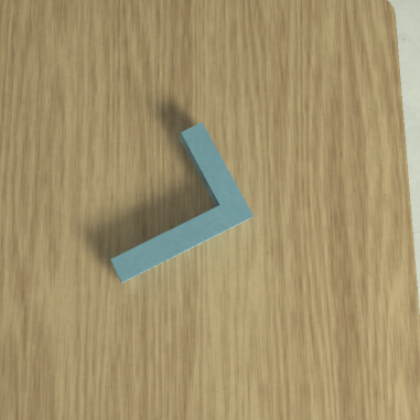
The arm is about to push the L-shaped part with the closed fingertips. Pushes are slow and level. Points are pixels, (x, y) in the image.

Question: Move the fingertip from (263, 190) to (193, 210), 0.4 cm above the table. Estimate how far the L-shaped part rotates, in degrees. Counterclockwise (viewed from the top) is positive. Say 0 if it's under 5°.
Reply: 0
